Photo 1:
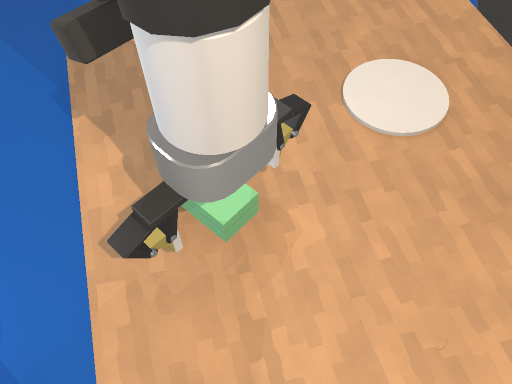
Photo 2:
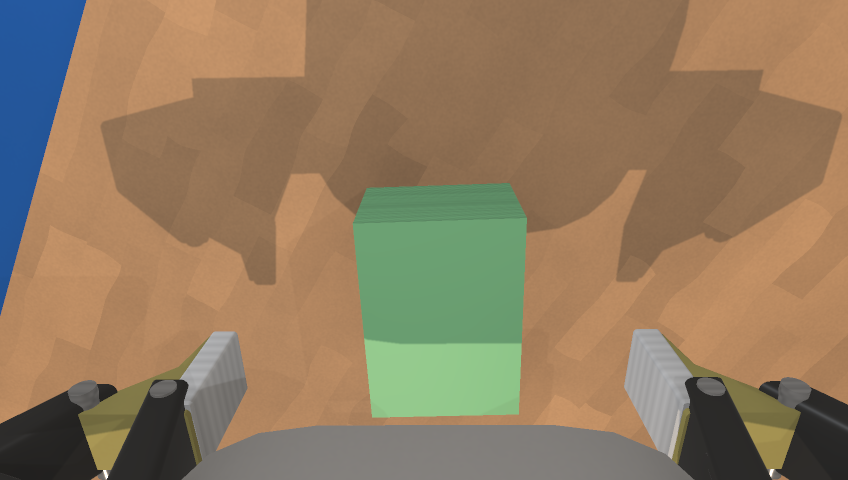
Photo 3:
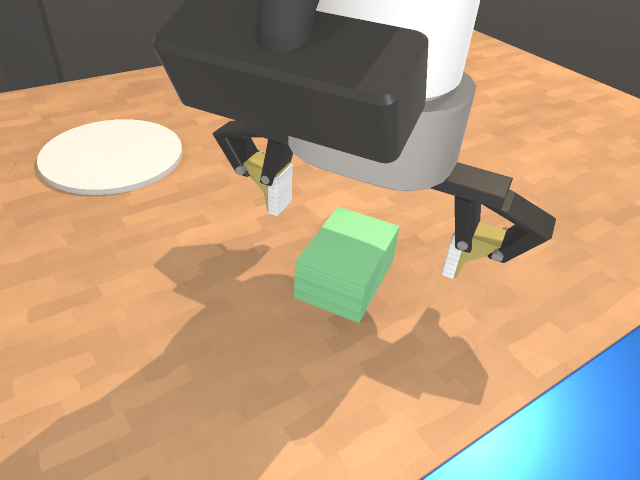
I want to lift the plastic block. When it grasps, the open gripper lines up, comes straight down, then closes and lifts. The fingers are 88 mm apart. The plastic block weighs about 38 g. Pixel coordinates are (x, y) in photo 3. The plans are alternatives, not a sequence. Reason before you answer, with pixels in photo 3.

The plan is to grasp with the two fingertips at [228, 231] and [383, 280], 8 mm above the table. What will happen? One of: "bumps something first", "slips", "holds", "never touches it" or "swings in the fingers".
Way in: clear.
The fingers overlap it by 16 mm from their tips.
Width at the pads: 34 mm
Once gripped, the pads press on it head-on.
Weight: about 38 g
Center of mass: [347, 261], 2 mm horizontally from the middle of where it's gripped
The pads can hold that.
Answer: holds

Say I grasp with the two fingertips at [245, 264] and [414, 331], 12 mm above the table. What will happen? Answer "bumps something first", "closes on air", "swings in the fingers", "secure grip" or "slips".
Way in: clear.
The fingers overlap it by 12 mm from their tips.
Width at the pads: 34 mm
Once gripped, the pads press on it head-on.
Weight: about 38 g
Center of mass: [347, 261], 24 mm horizontally from the middle of where it's gripped
The pads can hold that.
Answer: secure grip

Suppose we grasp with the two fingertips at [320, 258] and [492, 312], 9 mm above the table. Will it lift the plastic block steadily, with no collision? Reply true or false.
Way in: a finger hits the plastic block at [315, 244].
Answer: false

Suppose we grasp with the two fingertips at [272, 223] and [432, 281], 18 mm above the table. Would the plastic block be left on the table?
Way in: clear.
The fingers overlap it by 7 mm from their tips.
Width at the pads: 34 mm
Once gripped, the pads press on it head-on.
Weight: about 38 g
Center of mass: [347, 261], 2 mm horizontally from the middle of where it's gripped
The pads can hold that.
Answer: No.

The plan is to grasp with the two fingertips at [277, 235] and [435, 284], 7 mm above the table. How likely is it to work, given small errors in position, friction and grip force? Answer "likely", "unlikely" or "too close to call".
Way in: clear.
The fingers overlap it by 17 mm from their tips.
Width at the pads: 35 mm
Once gripped, the pads press on it head-on.
Weight: about 38 g
Center of mass: [347, 261], 9 mm horizontally from the middle of where it's gripped
The pads can hold that.
Answer: likely

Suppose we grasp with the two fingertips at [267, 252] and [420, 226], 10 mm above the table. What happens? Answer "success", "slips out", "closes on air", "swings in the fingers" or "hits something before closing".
Way in: clear.
The fingers overlap it by 14 mm from their tips.
They meet a corner or a slope.
That's too steep for friction to hold.
Answer: slips out

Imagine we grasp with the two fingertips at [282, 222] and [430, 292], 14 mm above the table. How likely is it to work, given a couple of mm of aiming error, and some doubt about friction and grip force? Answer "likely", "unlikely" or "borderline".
Way in: clear.
The fingers overlap it by 11 mm from their tips.
Width at the pads: 37 mm
Once gripped, the pads press on it about 10° from head-on.
Weight: about 38 g
Center of mass: [347, 261], 4 mm horizontally from the middle of where it's gripped
The pads can hold that.
Answer: likely

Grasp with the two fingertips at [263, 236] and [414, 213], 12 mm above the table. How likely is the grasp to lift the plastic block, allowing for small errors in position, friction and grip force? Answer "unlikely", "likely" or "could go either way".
Way in: clear.
The fingers overlap it by 12 mm from their tips.
They meet a corner or a slope.
That's too steep for friction to hold.
Answer: unlikely
